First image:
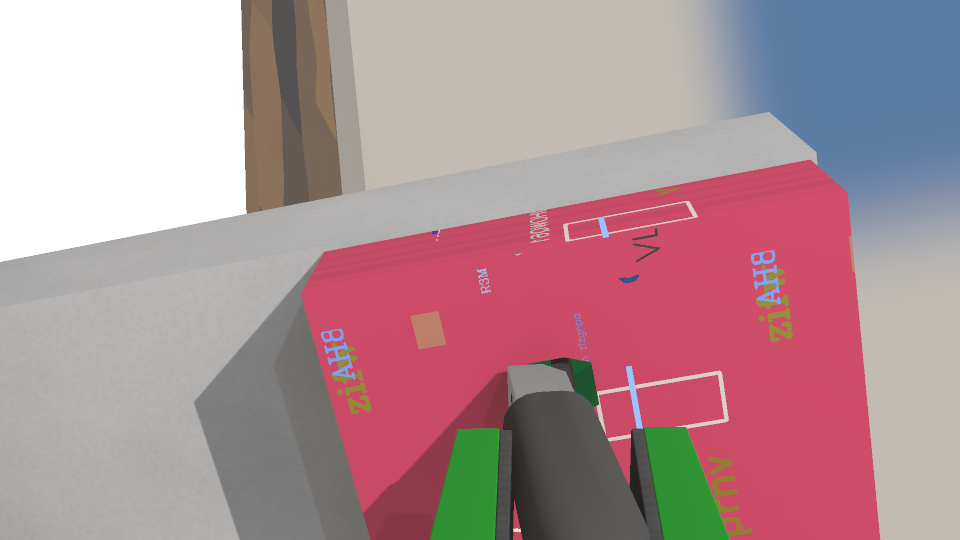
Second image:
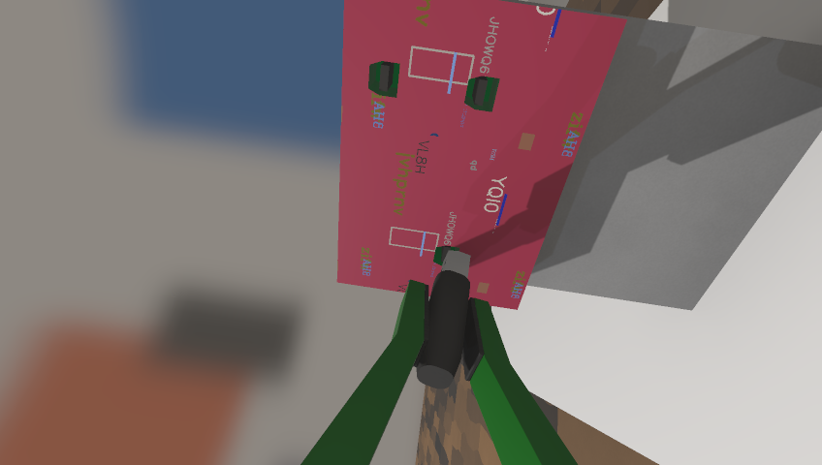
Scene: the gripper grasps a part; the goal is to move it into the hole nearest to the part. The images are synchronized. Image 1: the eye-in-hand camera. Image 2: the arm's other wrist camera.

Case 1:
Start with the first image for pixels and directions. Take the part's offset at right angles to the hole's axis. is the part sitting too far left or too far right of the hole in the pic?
too far left
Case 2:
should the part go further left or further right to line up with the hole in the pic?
further right
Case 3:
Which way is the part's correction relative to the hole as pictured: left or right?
Right
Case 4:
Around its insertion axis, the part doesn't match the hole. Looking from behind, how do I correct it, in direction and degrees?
Counter-clockwise by 10°
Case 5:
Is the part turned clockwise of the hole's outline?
Yes.
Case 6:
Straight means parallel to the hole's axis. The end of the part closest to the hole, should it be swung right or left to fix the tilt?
It should be swung right.
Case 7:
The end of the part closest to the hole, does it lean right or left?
It leans left.
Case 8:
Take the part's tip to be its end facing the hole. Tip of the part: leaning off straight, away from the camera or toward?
Away
